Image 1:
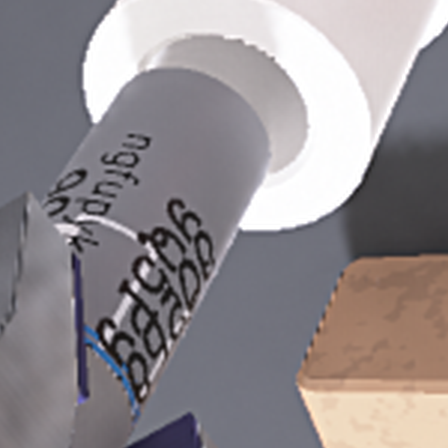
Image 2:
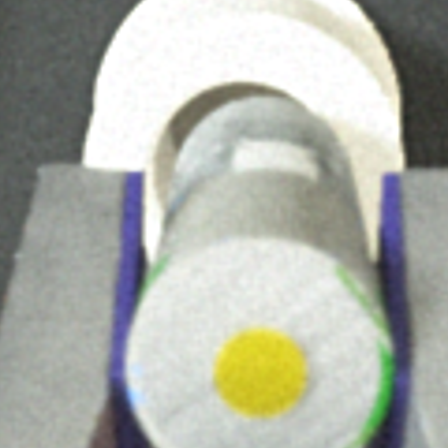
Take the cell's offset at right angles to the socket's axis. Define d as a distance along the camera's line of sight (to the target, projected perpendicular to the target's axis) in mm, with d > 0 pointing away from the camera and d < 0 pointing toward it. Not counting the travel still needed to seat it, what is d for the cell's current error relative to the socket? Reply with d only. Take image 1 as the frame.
-1.1
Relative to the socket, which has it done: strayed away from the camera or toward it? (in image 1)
toward
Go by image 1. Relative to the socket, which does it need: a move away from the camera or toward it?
away
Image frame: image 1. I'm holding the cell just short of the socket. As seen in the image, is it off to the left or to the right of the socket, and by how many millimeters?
To the left, 1.8 mm
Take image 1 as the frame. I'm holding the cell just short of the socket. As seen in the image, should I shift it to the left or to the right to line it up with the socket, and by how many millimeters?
To the right, 1.8 mm
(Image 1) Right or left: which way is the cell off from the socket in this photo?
It's off to the left.
